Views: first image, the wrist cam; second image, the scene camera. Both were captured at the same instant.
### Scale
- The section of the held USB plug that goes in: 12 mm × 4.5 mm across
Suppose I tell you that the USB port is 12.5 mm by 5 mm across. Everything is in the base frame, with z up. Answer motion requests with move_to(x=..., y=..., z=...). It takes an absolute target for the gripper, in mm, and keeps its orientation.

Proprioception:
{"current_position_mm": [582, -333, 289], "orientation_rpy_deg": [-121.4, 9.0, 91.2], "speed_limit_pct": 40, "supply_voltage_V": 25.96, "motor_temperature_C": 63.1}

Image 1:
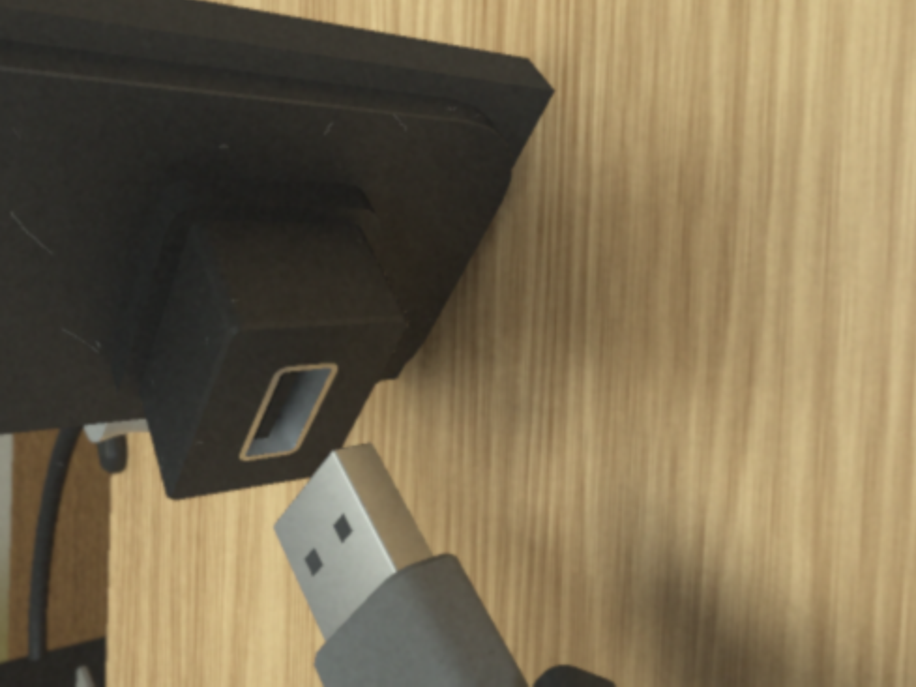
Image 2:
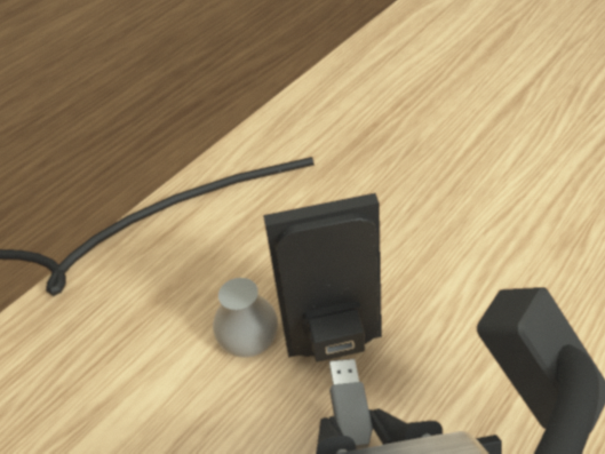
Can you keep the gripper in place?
move_to(x=582, y=-333, z=289)
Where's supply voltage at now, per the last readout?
25.96 V
